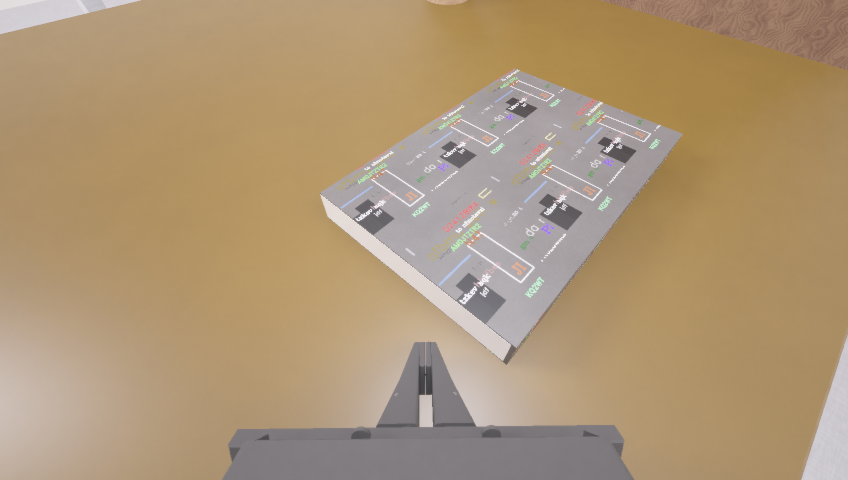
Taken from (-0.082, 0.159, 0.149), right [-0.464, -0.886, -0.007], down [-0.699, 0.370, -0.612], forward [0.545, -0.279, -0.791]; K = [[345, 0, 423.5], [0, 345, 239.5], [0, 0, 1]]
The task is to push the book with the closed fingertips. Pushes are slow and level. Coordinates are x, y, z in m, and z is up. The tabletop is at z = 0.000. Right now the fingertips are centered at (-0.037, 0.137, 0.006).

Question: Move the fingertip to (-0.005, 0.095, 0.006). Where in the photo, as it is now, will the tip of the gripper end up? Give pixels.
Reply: (469, 260)

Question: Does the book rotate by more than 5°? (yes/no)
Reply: no
